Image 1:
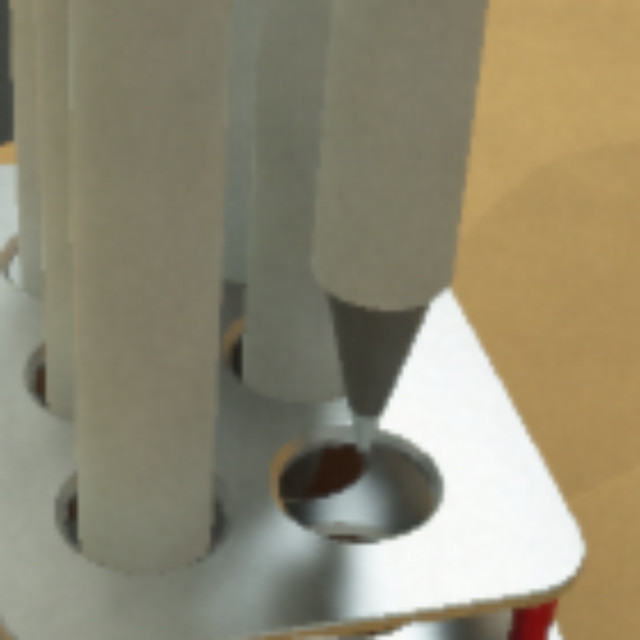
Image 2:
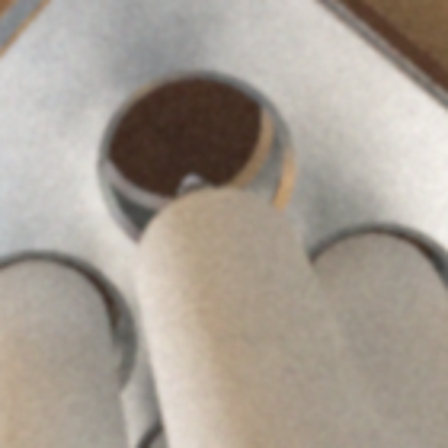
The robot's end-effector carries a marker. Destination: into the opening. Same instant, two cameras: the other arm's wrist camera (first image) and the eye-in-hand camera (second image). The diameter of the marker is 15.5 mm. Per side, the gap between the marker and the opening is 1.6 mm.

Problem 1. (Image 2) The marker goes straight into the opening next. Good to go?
Yes. It's lined up and straight, so guide it straight in.
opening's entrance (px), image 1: (357, 482)
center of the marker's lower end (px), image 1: (362, 447)
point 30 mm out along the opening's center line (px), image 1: (379, 274)
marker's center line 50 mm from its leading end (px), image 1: (403, 70)
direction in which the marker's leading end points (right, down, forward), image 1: [-0.02, 0.81, 0.58]
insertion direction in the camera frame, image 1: [-0.02, 0.81, 0.58]
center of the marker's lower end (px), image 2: (191, 183)
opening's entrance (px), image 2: (196, 166)
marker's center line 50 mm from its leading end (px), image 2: (254, 376)
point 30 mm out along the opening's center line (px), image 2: (230, 266)
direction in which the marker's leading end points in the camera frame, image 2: [0.00, -0.12, 0.99]
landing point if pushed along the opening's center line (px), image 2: (187, 169)
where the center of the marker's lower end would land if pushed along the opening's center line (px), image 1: (359, 476)

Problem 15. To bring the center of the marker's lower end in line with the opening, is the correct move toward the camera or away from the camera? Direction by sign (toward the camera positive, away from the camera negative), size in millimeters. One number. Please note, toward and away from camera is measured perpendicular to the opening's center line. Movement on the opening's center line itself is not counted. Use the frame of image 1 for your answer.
1
